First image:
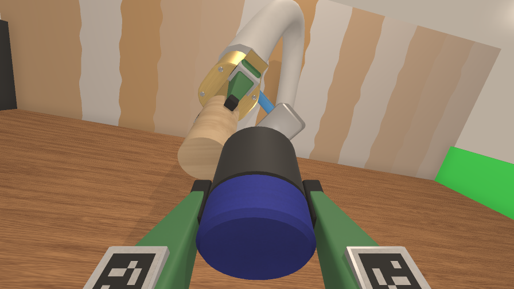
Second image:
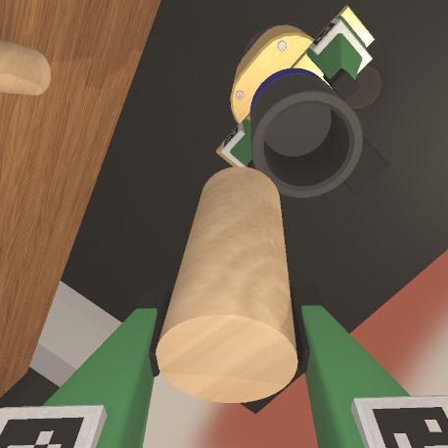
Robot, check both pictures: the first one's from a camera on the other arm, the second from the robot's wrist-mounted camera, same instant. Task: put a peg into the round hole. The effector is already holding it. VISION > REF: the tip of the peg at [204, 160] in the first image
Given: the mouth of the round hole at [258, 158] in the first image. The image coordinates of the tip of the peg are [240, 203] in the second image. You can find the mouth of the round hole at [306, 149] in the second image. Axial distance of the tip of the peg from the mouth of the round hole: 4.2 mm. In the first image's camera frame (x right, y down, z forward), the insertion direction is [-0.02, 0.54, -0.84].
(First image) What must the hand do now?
Shift the peg 0.031 m right and 0.012 m to the near side. Then guide it straight in.
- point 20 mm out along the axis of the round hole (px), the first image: [258, 140]
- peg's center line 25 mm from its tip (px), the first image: [212, 139]
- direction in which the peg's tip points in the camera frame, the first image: [0.01, 0.53, -0.85]
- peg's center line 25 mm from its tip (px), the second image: [237, 239]
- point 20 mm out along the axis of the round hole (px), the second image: [315, 170]
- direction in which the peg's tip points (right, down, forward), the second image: [0.03, -0.55, 0.83]
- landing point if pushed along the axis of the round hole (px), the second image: [240, 198]
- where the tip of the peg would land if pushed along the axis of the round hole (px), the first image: [202, 164]
